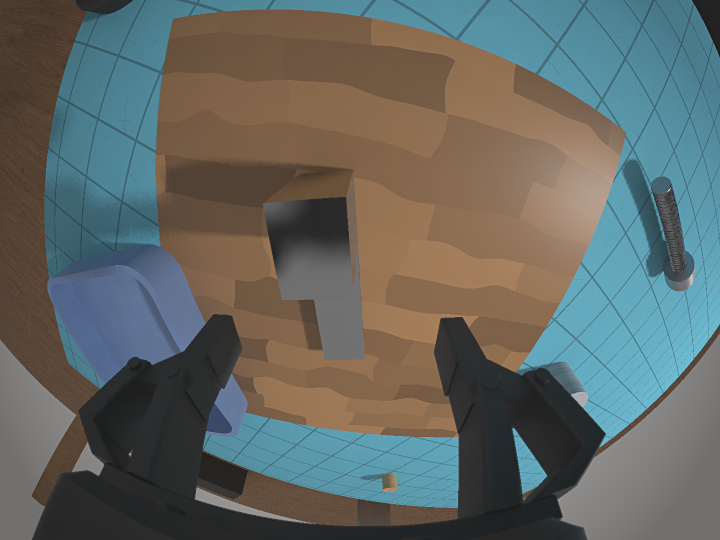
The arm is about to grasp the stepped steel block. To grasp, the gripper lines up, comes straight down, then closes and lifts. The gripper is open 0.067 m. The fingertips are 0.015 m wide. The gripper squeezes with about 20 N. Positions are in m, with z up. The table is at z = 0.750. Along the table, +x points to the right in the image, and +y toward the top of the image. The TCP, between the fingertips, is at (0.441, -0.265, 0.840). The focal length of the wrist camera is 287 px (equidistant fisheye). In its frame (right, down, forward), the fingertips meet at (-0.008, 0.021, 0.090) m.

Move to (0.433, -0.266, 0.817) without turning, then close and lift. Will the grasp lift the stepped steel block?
No

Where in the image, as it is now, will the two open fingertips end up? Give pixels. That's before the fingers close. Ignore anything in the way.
(241, 297) and (405, 299)

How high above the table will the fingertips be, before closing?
0.067 m

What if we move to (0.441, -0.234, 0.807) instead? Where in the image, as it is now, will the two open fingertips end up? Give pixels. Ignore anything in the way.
(253, 215) and (428, 213)

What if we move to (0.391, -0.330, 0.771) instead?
(230, 334) and (323, 339)
